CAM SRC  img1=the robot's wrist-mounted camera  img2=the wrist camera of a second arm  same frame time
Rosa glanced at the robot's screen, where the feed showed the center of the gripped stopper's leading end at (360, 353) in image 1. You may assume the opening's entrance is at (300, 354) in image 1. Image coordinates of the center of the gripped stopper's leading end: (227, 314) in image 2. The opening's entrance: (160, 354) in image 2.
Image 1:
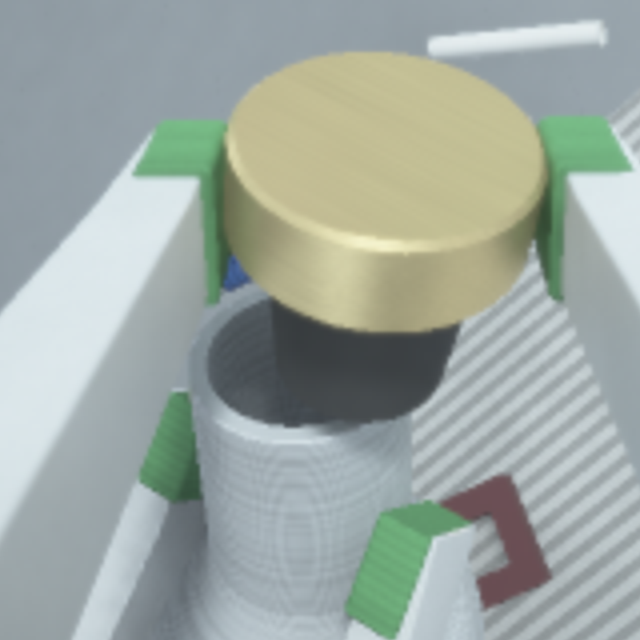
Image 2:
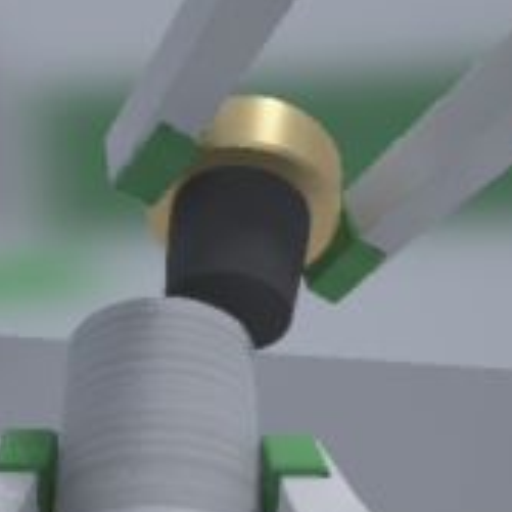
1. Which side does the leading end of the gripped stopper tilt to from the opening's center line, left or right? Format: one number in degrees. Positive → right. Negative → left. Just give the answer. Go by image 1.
-6.1
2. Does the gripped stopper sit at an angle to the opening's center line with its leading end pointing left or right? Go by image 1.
left
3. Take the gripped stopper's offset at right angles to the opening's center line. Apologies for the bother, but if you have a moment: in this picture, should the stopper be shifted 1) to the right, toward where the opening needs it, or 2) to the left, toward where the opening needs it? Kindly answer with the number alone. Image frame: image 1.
2
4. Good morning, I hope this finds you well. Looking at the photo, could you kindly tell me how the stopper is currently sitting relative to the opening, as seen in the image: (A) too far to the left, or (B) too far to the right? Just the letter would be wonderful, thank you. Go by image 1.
B
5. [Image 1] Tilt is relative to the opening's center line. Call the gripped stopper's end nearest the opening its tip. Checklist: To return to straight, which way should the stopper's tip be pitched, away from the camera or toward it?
The tip should be pitched 4.4° toward the camera.
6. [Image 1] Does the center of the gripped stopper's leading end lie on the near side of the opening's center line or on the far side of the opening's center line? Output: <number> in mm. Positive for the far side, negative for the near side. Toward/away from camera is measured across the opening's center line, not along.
-10.2
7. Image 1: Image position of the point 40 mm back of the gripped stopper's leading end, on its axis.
(387, 156)
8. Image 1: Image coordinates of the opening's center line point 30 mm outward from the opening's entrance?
(292, 213)
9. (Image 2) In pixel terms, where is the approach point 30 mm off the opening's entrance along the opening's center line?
(162, 245)
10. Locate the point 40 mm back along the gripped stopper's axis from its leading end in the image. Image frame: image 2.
(244, 182)
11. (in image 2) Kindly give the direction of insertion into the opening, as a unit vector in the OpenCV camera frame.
[-0.01, 0.85, -0.52]
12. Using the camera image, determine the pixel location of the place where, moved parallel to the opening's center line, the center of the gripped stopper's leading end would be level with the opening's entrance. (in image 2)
(228, 350)
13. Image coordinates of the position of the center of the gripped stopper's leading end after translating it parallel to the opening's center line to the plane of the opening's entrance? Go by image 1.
(361, 395)
